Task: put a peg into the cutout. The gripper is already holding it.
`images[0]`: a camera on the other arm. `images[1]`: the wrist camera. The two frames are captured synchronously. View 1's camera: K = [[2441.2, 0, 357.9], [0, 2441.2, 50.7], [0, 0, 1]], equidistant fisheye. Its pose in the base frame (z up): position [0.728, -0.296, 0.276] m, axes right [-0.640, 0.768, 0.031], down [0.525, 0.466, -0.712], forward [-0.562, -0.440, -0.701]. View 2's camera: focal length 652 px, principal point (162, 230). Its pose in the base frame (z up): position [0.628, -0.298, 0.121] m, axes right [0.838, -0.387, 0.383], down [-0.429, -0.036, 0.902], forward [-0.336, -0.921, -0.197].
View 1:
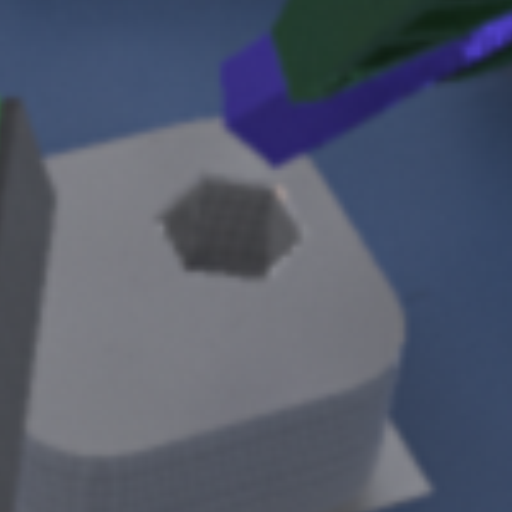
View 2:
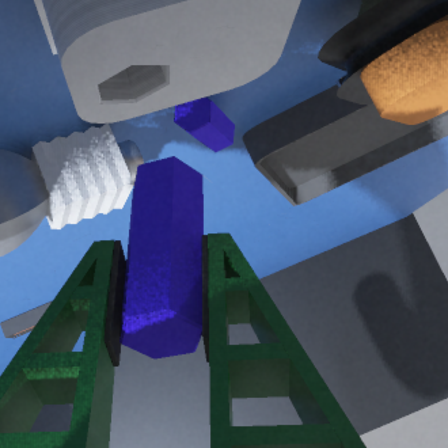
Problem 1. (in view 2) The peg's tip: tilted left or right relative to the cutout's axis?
Right
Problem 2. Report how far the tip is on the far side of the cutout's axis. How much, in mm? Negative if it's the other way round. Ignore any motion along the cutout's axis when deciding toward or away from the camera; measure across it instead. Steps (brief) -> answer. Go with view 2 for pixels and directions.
View 2: tip at (167, 182), cutout at (133, 85)
View 1: tip at (269, 106), cutout at (232, 225)
Let g be the gap along the axis, d the offset away from view 2's camera, and s the offset to the right in view 2
s ≈ 0.5 mm
In view 2 it looks 19.6 mm out along the axis: 0.91 g + 0.41 d = 19.6
In view 1 it looks 2.5 mm across the axis (right is positive): -0.55 d - 0.83 s = 2.5
Solving: g = 23.9 mm, d = -5.3 mm
Final answer: -5.3
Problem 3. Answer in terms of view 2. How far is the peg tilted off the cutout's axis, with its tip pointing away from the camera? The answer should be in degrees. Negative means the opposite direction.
32
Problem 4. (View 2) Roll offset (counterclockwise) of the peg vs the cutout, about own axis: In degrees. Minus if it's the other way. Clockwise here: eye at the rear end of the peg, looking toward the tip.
-14
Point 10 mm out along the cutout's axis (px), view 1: (239, 164)
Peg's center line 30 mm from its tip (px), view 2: (162, 307)
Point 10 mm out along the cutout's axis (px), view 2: (147, 127)
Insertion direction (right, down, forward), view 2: [-0.29, -0.93, 0.20]
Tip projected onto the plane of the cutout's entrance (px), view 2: (132, 73)
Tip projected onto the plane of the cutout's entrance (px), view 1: (250, 257)
